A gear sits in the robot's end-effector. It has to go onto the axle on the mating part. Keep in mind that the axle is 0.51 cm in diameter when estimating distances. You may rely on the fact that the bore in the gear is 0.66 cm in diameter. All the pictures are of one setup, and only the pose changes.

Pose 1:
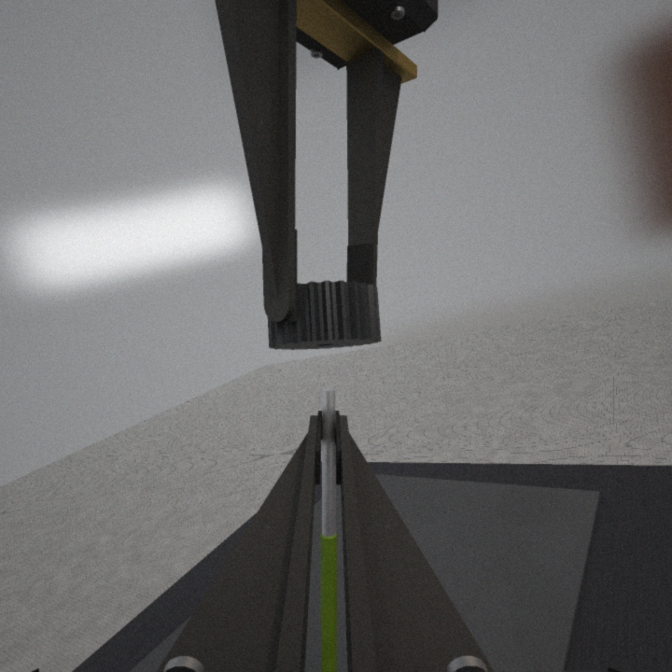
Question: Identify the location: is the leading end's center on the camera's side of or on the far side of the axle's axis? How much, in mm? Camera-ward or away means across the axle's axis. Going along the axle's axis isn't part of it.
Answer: far side, 0.7 mm
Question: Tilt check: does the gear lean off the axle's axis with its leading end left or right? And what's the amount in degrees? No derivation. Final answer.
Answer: right, 3 deg
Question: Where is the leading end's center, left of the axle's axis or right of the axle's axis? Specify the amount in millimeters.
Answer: left, 1.1 mm
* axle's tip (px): (328, 389)
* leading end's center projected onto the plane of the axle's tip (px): (325, 389)

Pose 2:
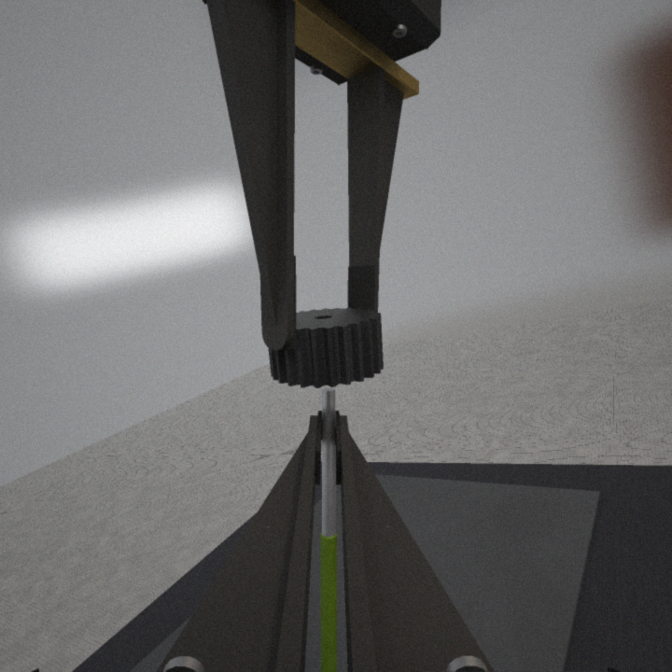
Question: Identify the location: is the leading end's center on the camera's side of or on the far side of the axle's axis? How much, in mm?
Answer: camera's side, 0.4 mm
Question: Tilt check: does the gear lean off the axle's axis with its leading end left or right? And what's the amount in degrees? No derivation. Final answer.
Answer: right, 4 deg
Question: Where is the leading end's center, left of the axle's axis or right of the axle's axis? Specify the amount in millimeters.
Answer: left, 0.4 mm
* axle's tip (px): (328, 389)
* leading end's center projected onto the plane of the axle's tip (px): (327, 389)

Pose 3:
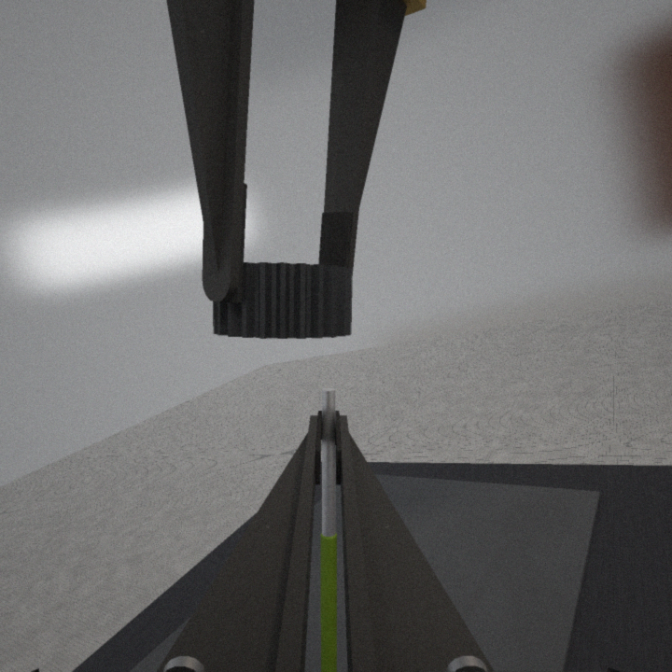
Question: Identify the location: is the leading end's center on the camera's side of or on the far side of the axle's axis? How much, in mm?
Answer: camera's side, 26.7 mm
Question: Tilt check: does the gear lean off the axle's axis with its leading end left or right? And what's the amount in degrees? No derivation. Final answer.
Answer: left, 1 deg
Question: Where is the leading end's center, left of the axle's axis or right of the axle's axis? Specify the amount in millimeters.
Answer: left, 15.1 mm
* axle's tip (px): (328, 389)
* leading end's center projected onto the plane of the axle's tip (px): (284, 407)

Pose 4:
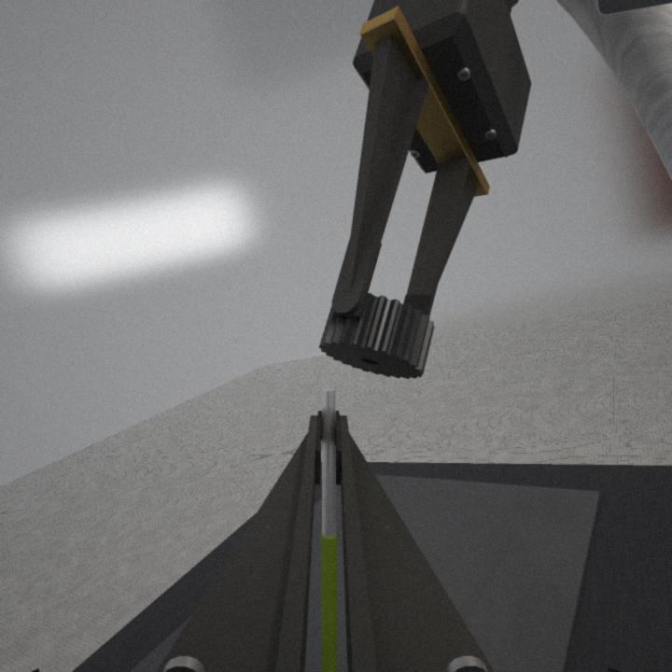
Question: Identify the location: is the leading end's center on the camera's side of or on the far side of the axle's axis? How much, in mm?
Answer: far side, 7.9 mm
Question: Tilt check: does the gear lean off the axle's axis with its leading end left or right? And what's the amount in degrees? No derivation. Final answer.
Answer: left, 15 deg
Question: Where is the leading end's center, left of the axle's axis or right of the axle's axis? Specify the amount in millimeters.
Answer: right, 15.8 mm
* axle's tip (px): (328, 389)
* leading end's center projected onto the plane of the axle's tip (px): (369, 385)

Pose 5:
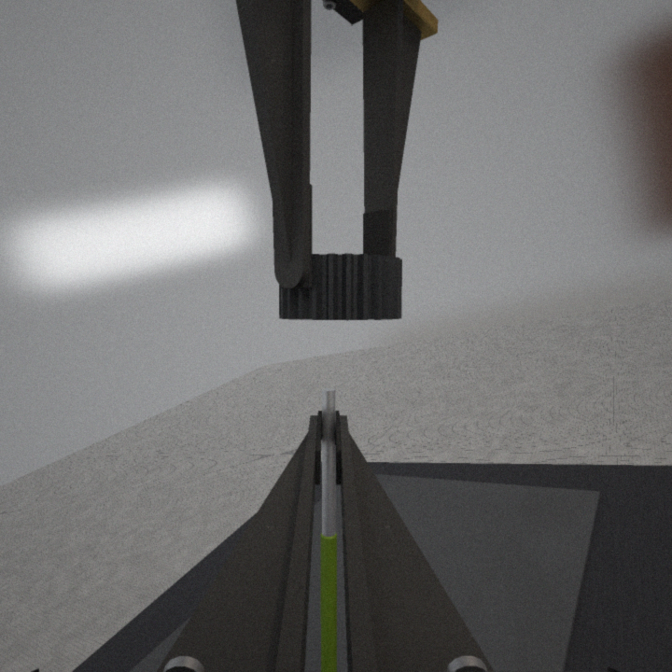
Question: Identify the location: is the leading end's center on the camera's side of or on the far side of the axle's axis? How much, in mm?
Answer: camera's side, 11.4 mm
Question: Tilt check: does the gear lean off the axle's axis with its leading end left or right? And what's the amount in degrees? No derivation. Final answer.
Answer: 0 deg
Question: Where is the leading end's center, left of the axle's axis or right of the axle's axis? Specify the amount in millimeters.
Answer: right, 4.2 mm
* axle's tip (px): (328, 389)
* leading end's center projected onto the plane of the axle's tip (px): (340, 396)

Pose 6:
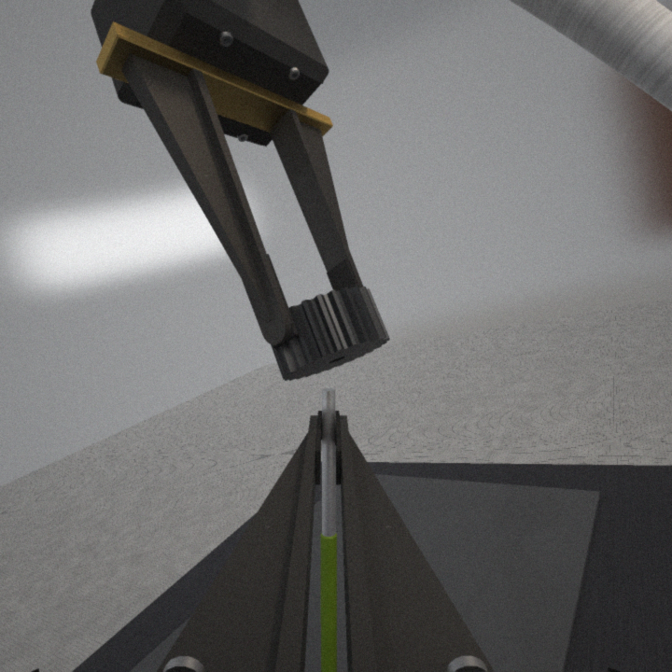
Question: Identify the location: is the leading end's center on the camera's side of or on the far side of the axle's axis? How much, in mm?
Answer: camera's side, 2.4 mm
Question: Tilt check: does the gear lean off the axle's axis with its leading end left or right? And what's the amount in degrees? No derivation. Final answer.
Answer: right, 21 deg
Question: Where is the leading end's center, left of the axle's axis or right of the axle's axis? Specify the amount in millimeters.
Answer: right, 3.1 mm
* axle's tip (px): (328, 389)
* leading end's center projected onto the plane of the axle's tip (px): (337, 390)

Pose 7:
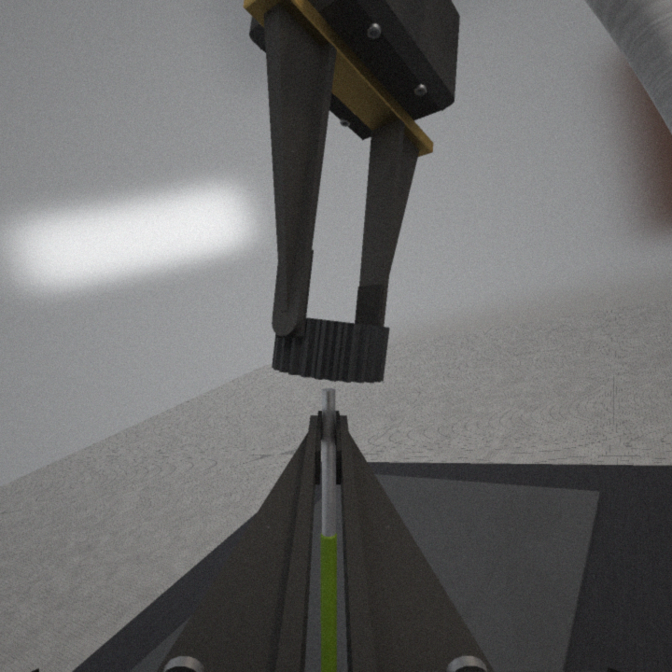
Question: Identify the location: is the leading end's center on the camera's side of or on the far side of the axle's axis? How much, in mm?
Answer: far side, 0.1 mm
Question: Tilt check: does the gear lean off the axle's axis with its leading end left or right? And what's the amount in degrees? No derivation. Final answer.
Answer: left, 7 deg
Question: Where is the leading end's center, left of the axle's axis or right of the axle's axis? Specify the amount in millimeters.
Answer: left, 0.3 mm
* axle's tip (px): (328, 389)
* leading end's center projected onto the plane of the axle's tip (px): (327, 389)

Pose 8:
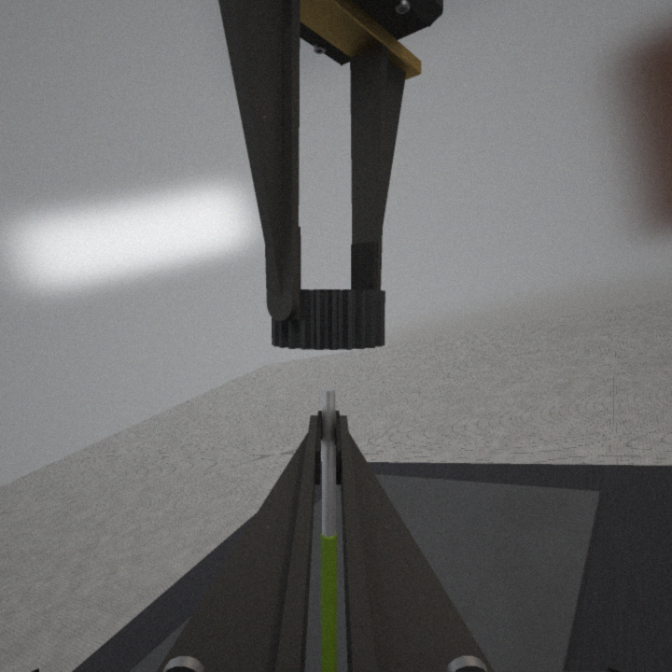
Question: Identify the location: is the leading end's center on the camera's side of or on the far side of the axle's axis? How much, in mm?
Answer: 0.0 mm
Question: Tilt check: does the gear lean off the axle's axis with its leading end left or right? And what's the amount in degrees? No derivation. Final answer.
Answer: 0 deg
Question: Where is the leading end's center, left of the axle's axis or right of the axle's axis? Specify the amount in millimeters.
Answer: 0.0 mm
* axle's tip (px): (328, 389)
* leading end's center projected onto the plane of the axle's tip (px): (328, 389)
